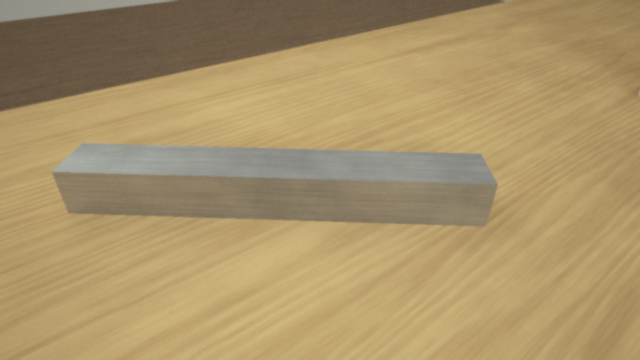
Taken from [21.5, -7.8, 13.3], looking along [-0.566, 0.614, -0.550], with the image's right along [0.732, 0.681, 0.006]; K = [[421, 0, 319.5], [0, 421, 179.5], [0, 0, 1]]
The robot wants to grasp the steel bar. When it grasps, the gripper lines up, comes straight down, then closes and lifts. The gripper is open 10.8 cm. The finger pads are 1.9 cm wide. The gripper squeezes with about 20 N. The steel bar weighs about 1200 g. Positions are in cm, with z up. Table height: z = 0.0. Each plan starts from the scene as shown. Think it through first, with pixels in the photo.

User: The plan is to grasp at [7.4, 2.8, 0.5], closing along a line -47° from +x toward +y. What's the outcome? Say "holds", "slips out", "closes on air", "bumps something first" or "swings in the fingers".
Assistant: Open fingertips: [266, 150] and [239, 281]
Their height above the table: 0.5 cm
Way in: clear.
The fingers overlap it by 2.0 cm from their tips.
Width at the pads: 2.8 cm
Once gripped, the pads press on it head-on.
Weight: about 1200 g
Center of mass: [276, 183], 1.0 cm horizontally from the middle of where it's gripped
The pads can hold that.
Answer: holds

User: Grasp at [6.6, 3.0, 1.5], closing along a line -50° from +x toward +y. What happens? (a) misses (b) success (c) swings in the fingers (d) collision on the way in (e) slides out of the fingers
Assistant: Open fingertips: [224, 251] and [266, 130]
Their height above the table: 1.5 cm
Way in: clear.
The fingers overlap it by 1.0 cm from their tips.
Width at the pads: 2.8 cm
Once gripped, the pads press on it head-on.
Weight: about 1200 g
Center of mass: [276, 183], 1.3 cm horizontally from the middle of where it's gripped
The pads can hold that.
Answer: b

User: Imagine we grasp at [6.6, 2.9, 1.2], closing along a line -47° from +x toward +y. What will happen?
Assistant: Open fingertips: [260, 135] and [230, 257]
Their height above the table: 1.2 cm
Way in: clear.
The fingers overlap it by 1.3 cm from their tips.
Width at the pads: 2.8 cm
Once gripped, the pads press on it head-on.
Weight: about 1200 g
Center of mass: [276, 183], 1.4 cm horizontally from the middle of where it's gripped
The pads can hold that.
Answer: It's held firmly, and lifts cleanly.
